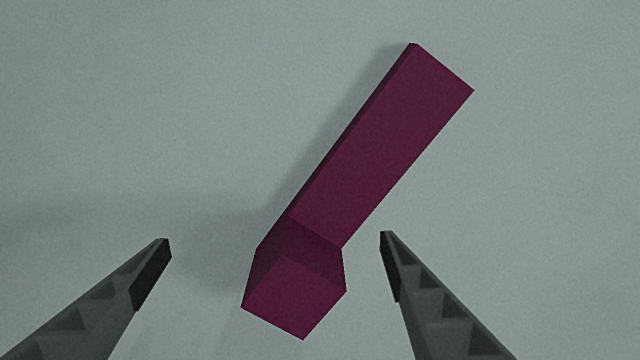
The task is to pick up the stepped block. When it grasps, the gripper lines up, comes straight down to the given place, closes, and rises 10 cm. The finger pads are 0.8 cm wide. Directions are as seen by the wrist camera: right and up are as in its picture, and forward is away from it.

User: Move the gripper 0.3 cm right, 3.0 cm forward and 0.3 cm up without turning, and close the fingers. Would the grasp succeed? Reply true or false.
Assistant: false

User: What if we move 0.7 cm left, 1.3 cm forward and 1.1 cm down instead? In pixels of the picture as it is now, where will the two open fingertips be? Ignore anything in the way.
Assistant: (166, 268) and (357, 261)
